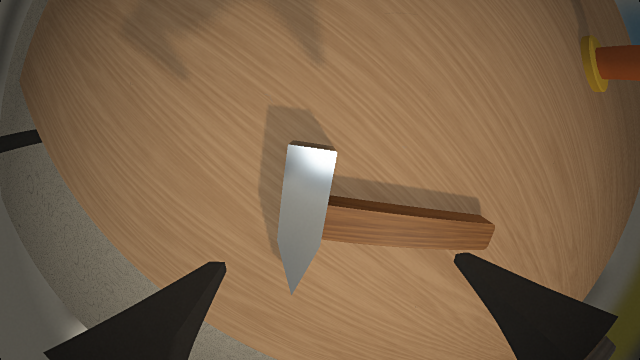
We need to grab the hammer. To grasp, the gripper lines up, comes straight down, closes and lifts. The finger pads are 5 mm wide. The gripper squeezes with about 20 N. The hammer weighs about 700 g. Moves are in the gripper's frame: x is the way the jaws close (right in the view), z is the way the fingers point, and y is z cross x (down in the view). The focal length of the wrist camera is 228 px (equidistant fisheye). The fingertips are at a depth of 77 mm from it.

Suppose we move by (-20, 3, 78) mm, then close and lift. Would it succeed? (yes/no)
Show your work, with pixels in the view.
Open fingertips: (240, 201) and (369, 200)
Their height above the table: 22 mm
Way in: clear.
The fingers overlap it by 8 mm from their tips.
Width at the pads: 30 mm
Once gripped, the pads press on it about 10° from head-on.
Weight: about 700 g
Center of mass: (313, 212), 11 mm horizontally from the middle of where it's gripped
The pads can hold that.
Answer: yes
